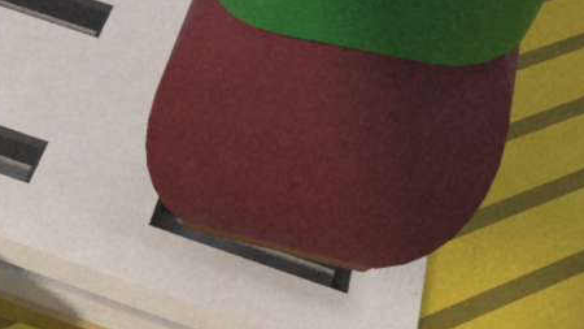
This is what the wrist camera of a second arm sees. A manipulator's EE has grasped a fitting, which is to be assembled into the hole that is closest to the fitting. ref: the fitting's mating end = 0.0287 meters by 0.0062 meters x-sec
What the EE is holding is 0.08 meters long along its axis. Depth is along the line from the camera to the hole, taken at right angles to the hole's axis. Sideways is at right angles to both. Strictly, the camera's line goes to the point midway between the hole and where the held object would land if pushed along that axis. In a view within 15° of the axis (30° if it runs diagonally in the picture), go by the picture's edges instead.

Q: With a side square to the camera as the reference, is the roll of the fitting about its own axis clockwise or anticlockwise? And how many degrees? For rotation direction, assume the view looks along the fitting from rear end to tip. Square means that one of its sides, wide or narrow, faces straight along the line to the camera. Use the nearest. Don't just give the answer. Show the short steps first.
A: Across its tip, its midline runs from [190, 214] to [366, 257]
Square to the camera, that would run from [192, 210] to [365, 261]
So it's rolled about 3° anticlockwise
Answer: Anticlockwise, 3 deg
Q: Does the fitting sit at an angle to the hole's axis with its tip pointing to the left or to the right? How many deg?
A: Right, 7 deg
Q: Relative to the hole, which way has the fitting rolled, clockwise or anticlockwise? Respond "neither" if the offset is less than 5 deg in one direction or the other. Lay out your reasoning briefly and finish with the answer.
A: Across its tip, its midline runs from [190, 214] to [366, 257]
Matched to the hole, that would run from [190, 214] to [366, 257]
So it's rolled about 0°
Answer: neither
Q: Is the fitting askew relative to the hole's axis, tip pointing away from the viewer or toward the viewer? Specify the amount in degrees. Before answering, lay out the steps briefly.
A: If it were straight, the fitting would be seen about 44° from end-on
It's seen about 39° from end-on
Its rear end leans 44 - 39 = 5° toward the viewer, so its tip points away from the viewer
Answer: Away, 5 deg
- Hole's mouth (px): [253, 236]
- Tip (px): [276, 235]
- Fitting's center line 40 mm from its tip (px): [354, 16]
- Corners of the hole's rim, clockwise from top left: [168, 187], [349, 249], [342, 286], [156, 222]
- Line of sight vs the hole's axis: 43 deg
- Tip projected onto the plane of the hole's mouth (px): [271, 243]
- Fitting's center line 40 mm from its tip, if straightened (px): [407, 13]
